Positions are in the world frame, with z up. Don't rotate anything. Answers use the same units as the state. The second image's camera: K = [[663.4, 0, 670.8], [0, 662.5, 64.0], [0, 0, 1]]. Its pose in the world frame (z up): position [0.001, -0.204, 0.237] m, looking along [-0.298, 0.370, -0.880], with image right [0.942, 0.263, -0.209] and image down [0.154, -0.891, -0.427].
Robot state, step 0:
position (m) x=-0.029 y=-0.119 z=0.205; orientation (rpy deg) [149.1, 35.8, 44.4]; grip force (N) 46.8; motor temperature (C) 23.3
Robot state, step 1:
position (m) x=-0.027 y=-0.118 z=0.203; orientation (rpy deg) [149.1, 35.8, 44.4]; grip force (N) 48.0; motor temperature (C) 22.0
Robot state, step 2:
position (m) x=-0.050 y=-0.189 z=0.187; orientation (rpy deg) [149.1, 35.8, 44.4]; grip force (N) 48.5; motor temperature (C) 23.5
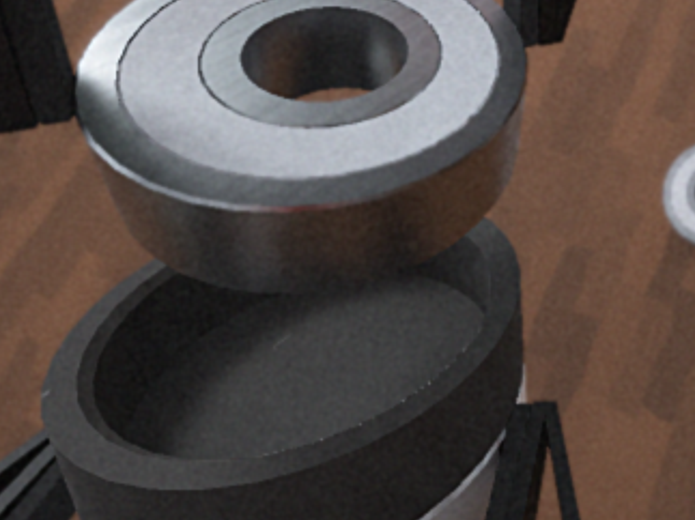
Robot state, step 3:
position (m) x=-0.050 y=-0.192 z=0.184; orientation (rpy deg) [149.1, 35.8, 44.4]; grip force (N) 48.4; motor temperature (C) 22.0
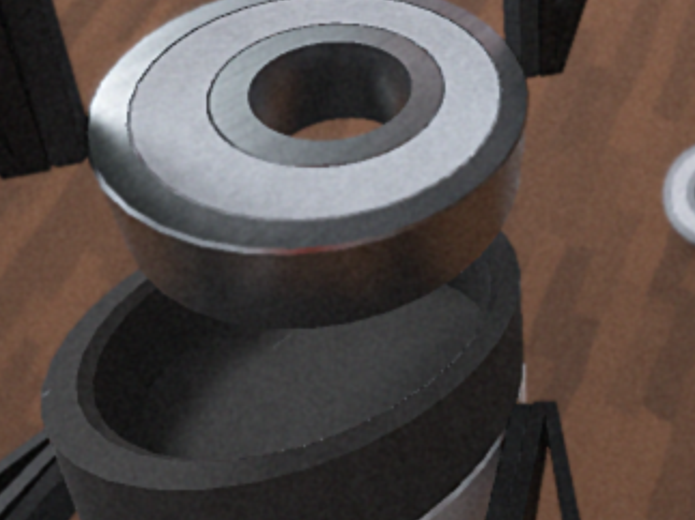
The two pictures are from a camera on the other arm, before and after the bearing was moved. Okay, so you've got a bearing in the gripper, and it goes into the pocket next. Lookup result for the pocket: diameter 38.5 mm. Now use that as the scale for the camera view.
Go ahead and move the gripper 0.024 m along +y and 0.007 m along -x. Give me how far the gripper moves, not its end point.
x=-0.007 y=0.024 z=0.000
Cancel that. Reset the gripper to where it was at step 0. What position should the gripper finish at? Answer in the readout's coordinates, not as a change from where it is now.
x=-0.029 y=-0.119 z=0.205
